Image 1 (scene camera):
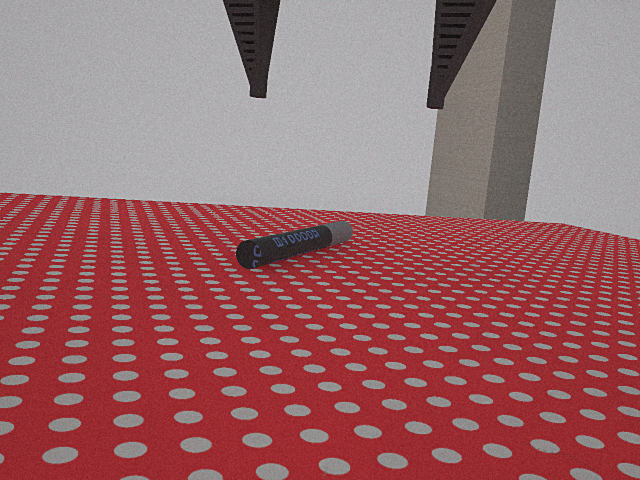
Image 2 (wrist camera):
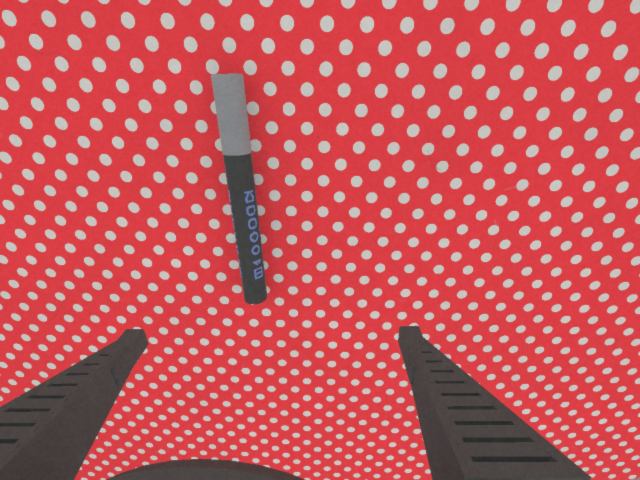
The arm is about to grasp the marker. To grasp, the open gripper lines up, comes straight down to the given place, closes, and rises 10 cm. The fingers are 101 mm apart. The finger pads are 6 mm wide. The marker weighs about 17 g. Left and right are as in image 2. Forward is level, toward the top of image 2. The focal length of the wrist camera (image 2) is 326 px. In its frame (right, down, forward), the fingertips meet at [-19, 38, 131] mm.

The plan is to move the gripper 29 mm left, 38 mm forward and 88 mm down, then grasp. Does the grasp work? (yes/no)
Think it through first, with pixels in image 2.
Open fingertips: [156, 184] and [325, 180]
Their height above the table: 8 mm
Way in: clear.
The fingers overlap it by 8 mm from their tips.
Width at the pads: 15 mm
Once gripped, the pads press on it head-on.
Weight: about 17 g
Center of mass: [243, 202], 13 mm horizontally from the middle of where it's gripped
The pads can hold that.
Answer: yes
